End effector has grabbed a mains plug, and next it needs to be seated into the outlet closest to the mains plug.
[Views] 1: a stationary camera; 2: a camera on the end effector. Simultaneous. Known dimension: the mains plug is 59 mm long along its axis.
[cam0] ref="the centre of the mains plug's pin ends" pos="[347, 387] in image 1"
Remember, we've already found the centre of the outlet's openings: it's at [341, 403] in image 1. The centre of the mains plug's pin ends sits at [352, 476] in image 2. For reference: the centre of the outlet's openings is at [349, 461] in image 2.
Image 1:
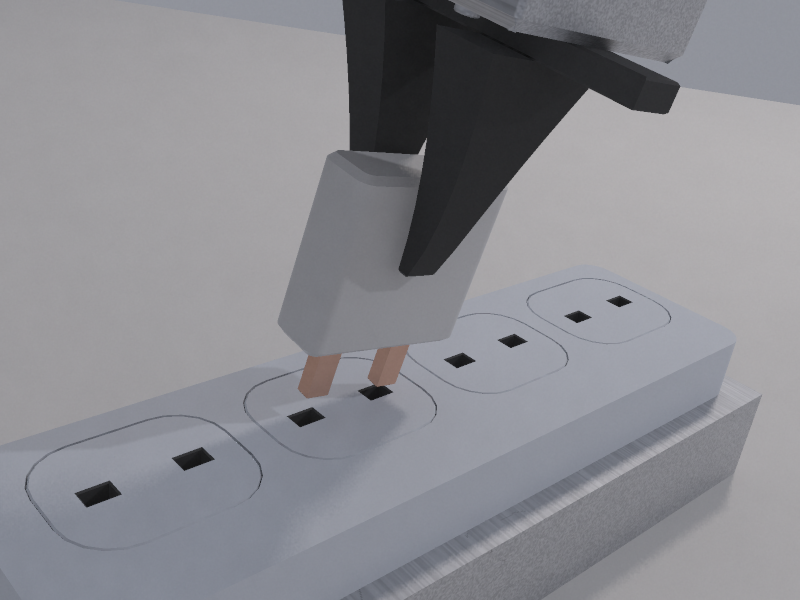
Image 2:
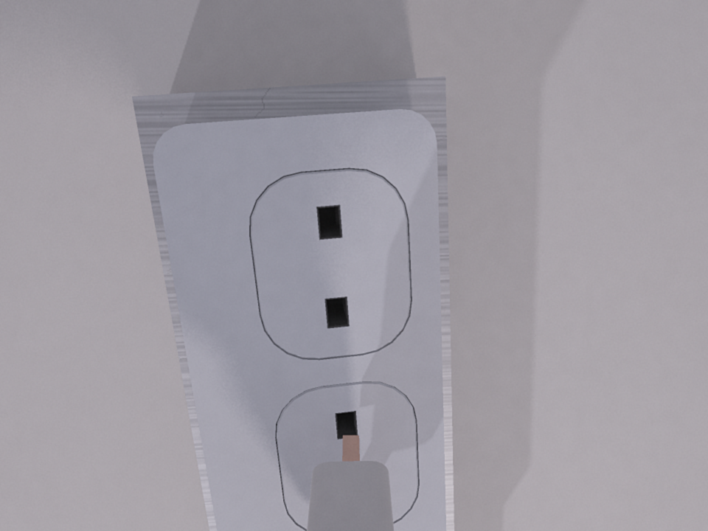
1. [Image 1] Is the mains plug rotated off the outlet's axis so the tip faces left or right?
left
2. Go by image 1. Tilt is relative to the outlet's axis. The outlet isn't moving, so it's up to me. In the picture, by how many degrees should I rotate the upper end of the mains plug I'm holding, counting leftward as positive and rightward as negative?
11°
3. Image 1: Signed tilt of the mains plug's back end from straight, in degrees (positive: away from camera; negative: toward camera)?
+2°
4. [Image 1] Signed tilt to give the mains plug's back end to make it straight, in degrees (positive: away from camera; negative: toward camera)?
-2°
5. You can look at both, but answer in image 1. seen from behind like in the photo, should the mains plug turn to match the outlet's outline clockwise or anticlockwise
anticlockwise
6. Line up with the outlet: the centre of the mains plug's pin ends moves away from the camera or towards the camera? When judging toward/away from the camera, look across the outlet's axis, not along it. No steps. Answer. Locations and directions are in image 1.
towards
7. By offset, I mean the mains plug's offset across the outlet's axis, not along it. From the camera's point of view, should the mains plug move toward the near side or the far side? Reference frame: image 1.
Toward the near side.
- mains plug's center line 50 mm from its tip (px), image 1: [411, 204]
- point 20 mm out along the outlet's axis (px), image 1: [350, 333]
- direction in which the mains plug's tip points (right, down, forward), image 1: [-0.31, 0.86, 0.41]
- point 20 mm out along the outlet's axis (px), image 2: [357, 519]
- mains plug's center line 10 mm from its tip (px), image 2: [352, 510]
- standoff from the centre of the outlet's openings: 4 mm
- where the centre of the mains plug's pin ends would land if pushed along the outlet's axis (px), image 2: [350, 466]
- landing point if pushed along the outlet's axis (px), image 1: [345, 401]
